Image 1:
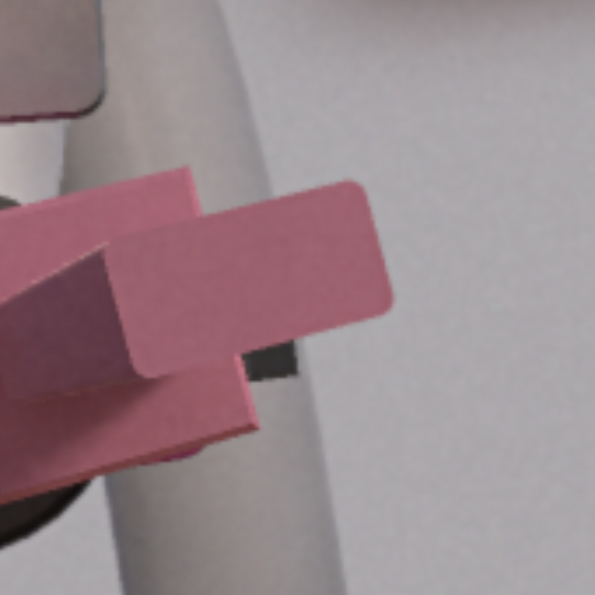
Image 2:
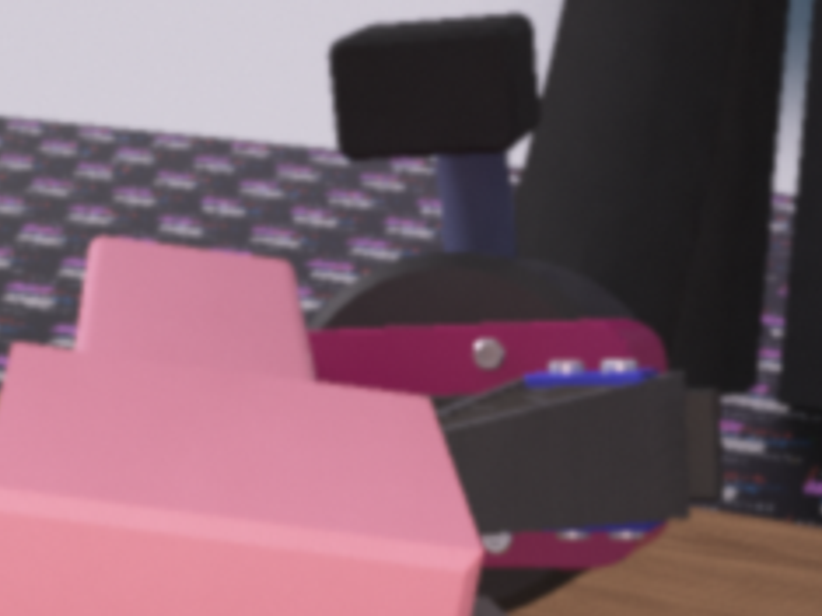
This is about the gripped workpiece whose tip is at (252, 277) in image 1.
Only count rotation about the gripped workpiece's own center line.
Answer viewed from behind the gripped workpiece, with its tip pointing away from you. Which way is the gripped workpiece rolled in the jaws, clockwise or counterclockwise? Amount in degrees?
7° clockwise
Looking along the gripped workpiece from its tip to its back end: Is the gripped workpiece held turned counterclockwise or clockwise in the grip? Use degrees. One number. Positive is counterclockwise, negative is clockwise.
7
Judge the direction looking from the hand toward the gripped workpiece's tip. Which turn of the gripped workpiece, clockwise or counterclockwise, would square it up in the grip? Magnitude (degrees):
7° counterclockwise
